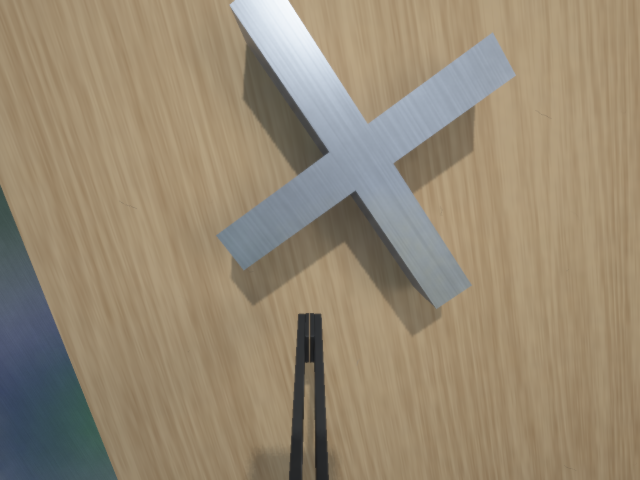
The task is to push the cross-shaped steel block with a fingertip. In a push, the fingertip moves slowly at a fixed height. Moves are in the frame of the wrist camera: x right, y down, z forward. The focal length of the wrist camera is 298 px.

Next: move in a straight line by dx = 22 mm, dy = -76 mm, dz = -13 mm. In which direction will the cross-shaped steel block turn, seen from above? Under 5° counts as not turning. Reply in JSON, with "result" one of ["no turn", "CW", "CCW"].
{"result": "no turn"}
